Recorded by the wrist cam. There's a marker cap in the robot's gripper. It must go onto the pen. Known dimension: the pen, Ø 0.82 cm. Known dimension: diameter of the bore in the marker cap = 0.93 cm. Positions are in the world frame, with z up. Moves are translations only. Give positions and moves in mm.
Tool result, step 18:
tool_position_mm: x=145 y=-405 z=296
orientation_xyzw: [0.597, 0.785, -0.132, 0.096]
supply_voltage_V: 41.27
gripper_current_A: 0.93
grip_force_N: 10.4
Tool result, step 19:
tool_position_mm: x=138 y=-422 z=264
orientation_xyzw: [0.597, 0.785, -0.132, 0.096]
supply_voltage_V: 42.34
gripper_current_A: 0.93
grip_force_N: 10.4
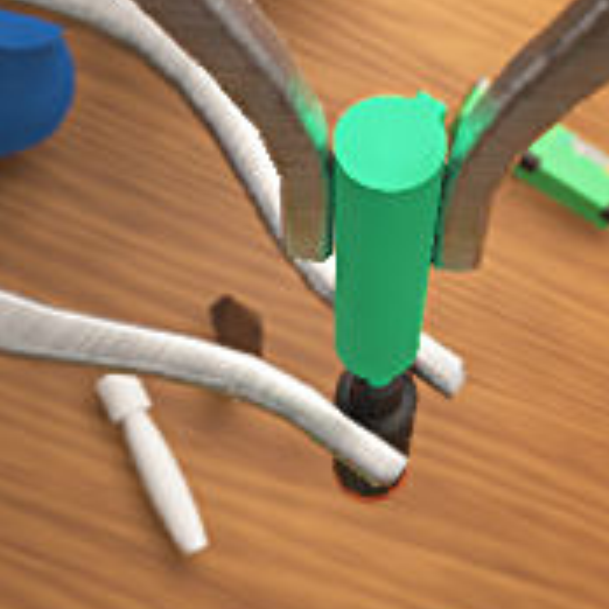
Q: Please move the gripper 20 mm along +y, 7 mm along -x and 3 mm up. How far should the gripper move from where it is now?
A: x=-7 y=20 z=3
